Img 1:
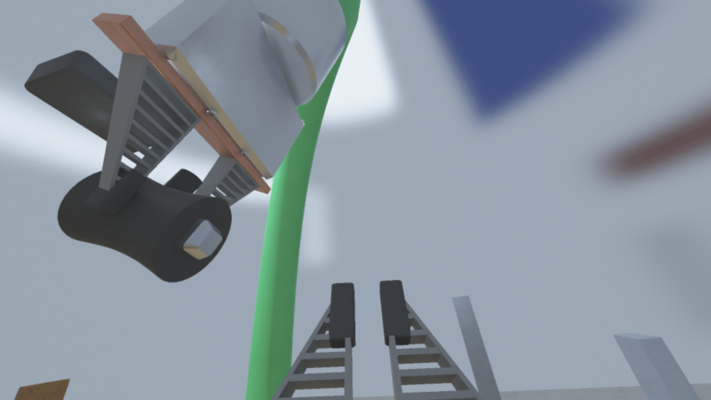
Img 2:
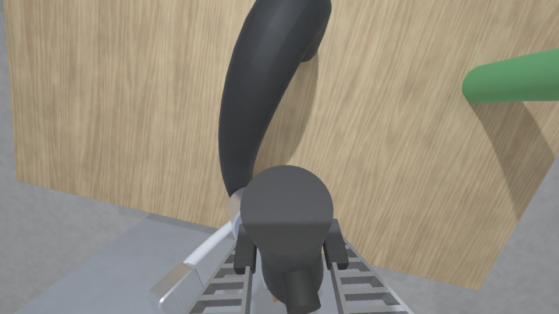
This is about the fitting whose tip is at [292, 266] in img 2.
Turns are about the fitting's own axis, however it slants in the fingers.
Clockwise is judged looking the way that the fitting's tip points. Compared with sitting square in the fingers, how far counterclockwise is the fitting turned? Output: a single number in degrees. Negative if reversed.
+8
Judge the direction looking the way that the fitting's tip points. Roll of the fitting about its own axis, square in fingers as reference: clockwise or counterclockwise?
Counterclockwise
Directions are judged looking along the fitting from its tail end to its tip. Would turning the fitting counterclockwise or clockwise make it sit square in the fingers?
Clockwise
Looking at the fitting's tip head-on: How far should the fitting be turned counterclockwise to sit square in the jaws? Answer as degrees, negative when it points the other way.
+8
